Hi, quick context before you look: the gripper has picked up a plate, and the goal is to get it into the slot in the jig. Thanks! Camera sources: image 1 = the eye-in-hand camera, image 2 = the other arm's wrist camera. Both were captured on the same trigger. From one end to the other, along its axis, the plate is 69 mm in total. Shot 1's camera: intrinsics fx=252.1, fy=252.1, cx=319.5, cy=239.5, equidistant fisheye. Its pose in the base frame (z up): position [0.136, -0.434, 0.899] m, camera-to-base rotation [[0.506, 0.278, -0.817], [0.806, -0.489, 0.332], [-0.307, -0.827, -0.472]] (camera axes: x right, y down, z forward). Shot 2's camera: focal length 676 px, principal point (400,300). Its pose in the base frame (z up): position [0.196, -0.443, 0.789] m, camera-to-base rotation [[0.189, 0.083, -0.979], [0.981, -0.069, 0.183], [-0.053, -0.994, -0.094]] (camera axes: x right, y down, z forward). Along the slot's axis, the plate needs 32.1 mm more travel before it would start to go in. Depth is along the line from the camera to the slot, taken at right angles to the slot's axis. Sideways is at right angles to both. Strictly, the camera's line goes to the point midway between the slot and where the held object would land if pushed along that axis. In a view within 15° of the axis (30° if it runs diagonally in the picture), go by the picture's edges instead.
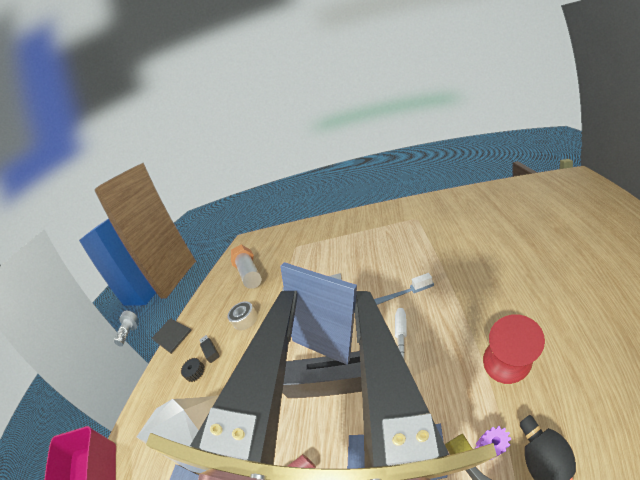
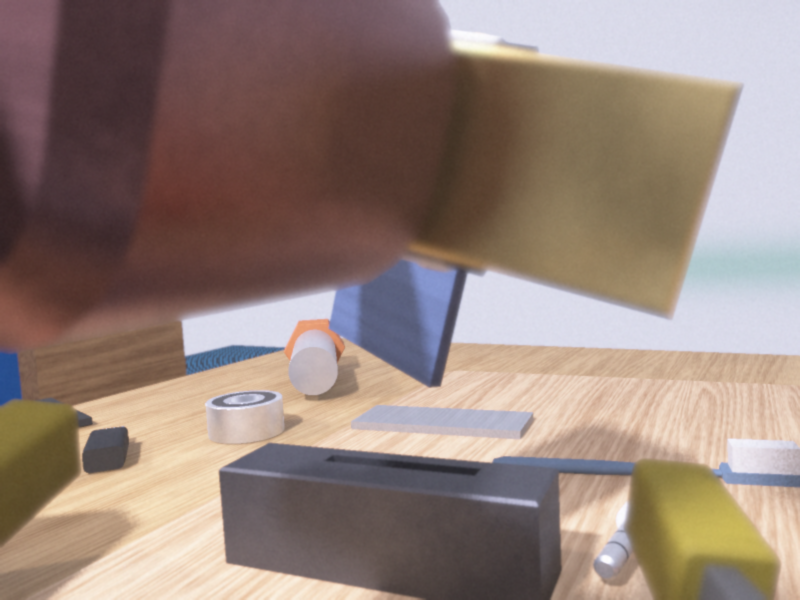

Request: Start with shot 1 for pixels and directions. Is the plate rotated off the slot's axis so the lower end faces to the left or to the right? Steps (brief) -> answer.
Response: Lower end at (320,351)
50 mm back along its center line: (317,301)
If it were straight, that would be at (293,303)
The difference has a component of 22.4 px to the right
At about 1.76 px/mm, that's 22.4 / 1.76 = 12.7 mm
Its rear end leans asin(12.7 / 50) = 15° that way, so its lower end points to the left
Final answer: left
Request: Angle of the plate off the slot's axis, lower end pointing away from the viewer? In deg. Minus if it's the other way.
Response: 7
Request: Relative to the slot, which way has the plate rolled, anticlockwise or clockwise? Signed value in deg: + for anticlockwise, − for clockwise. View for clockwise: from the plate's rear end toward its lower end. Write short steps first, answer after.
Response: Across its lower end, its midline runs from (293,339) to (348,362)
Matched to the slot, that would run from (289,350) to (351,351)
So it's rolled about 26° clockwise
Final answer: -26
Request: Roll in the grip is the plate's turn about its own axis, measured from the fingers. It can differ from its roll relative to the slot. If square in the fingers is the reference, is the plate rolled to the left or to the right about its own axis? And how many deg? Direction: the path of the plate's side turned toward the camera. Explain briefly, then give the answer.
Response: Across its lower end, its midline runs from (293,339) to (348,362)
Square in the fingers, that would run from (289,350) to (351,351)
So it's rolled about 26° to the left
Final answer: left, 26 degrees
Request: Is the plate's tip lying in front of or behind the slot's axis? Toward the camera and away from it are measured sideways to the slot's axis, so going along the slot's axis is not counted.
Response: in front
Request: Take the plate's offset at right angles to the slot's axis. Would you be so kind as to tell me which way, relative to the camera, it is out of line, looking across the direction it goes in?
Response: Toward the camera
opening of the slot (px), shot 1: (332,363)
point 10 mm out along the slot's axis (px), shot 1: (329,357)
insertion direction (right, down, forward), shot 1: [0.31, 0.83, 0.47]
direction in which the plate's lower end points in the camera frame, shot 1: [0.03, 0.86, 0.51]
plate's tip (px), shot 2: (379,355)
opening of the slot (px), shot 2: (399,464)
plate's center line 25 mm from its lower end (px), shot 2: (399,263)
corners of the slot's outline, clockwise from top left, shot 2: (323,460), (333,454), (481,468), (475,476)
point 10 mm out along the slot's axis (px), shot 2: (397,429)
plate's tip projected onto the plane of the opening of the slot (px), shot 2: (386,475)
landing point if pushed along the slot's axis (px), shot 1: (332,372)
